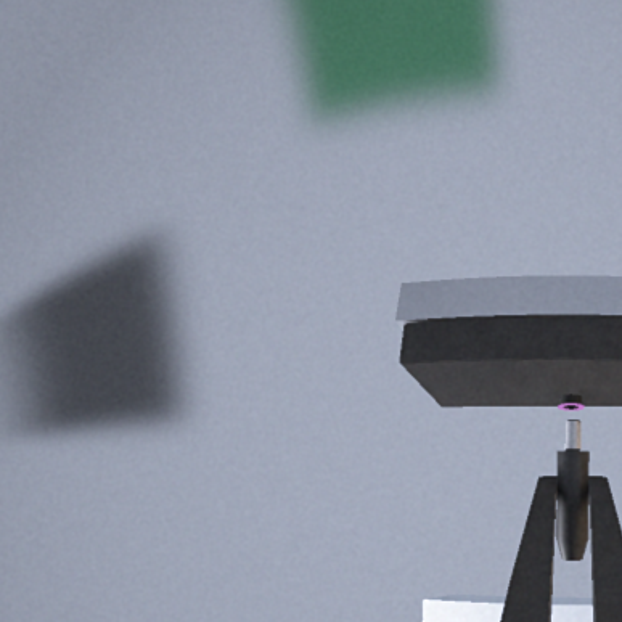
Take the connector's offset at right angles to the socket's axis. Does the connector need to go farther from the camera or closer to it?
Farther from the camera, by 12 mm.
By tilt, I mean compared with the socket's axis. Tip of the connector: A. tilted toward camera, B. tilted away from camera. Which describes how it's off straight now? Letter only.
A
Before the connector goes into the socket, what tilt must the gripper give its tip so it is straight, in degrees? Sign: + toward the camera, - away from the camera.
-7°
